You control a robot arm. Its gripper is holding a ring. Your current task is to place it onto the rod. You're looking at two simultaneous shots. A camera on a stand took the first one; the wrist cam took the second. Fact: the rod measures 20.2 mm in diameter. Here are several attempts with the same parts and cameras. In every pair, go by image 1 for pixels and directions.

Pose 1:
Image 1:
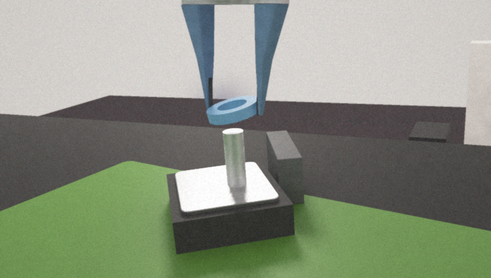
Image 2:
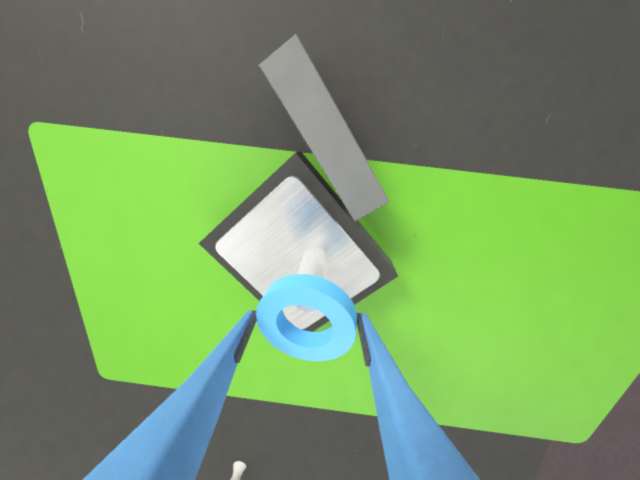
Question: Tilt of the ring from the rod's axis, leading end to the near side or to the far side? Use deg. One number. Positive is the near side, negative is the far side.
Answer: -3
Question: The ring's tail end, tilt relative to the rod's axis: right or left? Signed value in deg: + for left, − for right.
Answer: +10
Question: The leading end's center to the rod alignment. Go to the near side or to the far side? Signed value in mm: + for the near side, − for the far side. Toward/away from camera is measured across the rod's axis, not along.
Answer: +0.5
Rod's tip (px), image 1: [232, 131]
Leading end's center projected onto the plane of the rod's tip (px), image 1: [236, 130]
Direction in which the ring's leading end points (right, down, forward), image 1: [0.25, 0.91, 0.33]

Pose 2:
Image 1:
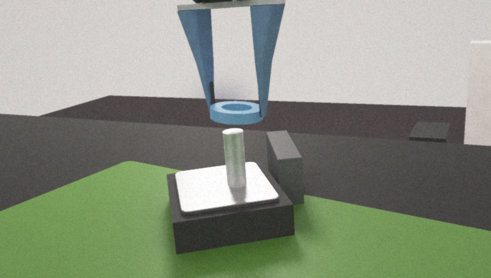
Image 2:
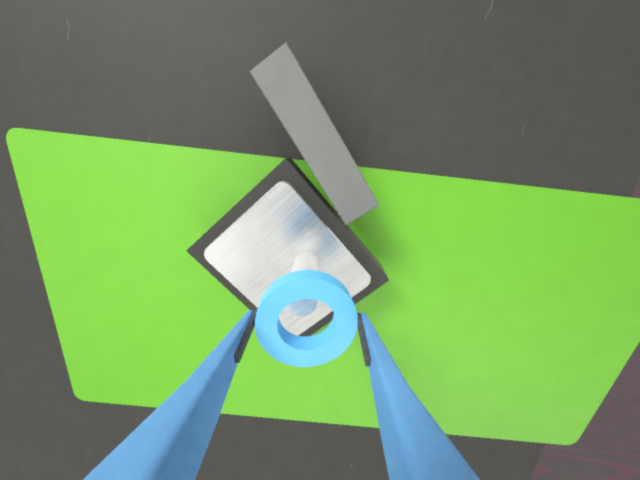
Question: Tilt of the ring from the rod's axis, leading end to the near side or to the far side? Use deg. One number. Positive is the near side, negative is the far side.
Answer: -1
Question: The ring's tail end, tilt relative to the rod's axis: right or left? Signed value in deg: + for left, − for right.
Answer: -5
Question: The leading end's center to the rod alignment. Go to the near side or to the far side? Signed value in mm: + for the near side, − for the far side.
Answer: -0.9
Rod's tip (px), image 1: [232, 131]
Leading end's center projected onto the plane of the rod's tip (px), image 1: [237, 131]
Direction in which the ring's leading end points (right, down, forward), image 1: [-0.02, 0.95, 0.30]

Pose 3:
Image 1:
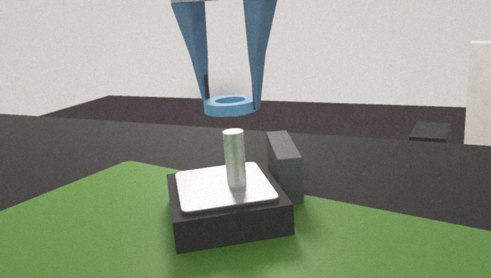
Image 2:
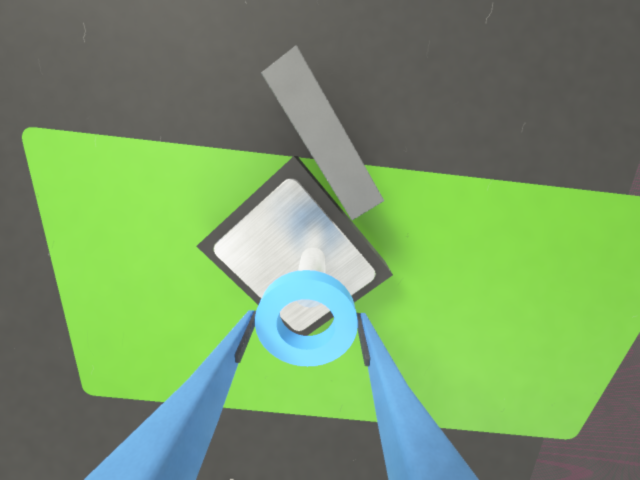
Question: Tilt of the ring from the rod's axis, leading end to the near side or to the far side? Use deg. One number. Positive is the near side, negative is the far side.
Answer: 0
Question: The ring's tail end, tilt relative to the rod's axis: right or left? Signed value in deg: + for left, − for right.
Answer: 0
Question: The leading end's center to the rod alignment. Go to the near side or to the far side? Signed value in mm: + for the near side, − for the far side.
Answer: 0.0
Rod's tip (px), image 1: [232, 131]
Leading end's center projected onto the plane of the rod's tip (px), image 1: [232, 131]
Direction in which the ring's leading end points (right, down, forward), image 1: [0.07, 0.96, 0.28]

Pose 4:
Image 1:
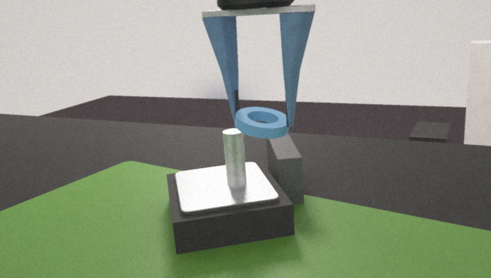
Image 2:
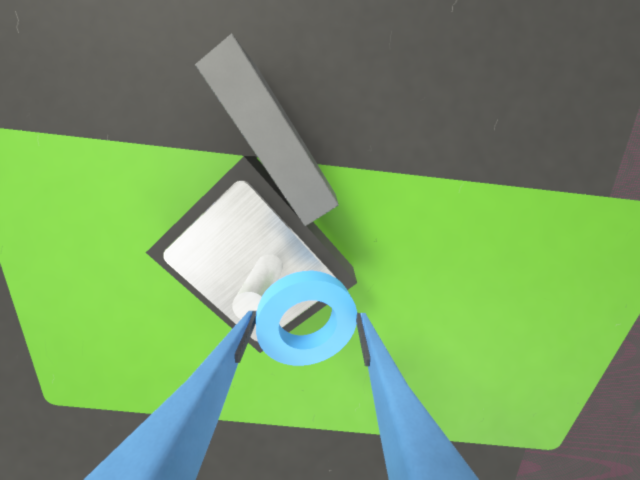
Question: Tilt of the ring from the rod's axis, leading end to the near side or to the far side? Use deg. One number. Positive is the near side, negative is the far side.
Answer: -8
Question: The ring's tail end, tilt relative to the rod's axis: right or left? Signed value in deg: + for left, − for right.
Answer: -10
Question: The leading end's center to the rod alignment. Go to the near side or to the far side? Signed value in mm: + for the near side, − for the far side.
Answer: -15.0
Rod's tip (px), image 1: [232, 131]
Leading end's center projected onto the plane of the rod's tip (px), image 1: [261, 133]
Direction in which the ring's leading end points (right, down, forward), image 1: [-0.11, 0.90, 0.41]

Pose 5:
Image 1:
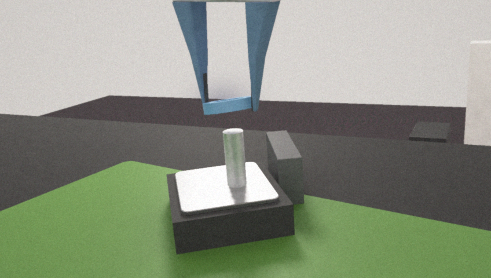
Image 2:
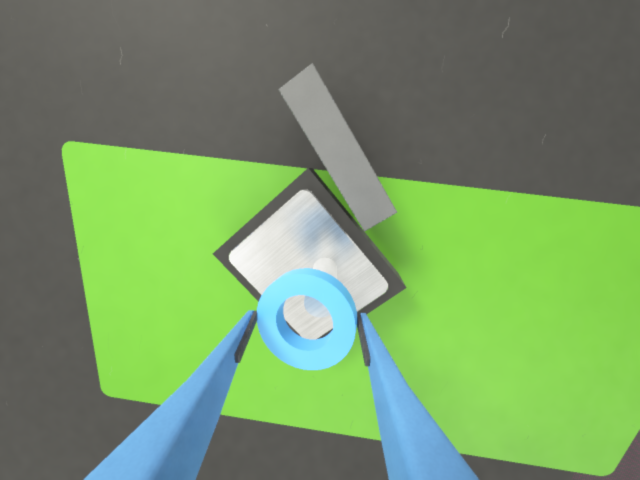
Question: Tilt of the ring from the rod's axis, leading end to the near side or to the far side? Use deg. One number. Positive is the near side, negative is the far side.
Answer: +9
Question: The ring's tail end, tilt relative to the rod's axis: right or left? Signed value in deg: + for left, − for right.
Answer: +4
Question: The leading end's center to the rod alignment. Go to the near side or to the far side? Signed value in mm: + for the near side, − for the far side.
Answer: +6.2
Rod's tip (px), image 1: [232, 131]
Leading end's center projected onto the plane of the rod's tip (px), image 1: [231, 129]
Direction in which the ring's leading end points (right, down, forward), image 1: [0.15, 0.98, 0.12]
